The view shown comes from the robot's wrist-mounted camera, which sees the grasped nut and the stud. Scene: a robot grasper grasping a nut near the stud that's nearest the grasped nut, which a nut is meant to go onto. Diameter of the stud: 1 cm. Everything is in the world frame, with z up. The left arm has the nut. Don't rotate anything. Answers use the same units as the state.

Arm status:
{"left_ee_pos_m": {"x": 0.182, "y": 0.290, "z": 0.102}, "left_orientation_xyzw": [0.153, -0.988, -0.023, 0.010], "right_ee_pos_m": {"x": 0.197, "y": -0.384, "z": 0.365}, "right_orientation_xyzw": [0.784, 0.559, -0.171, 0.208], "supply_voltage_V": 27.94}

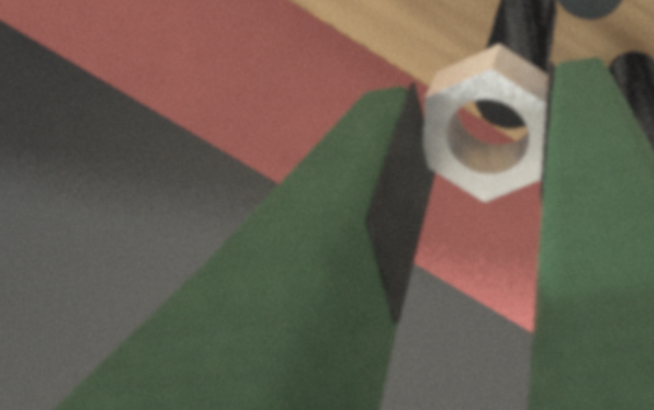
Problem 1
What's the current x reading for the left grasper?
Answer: 0.182
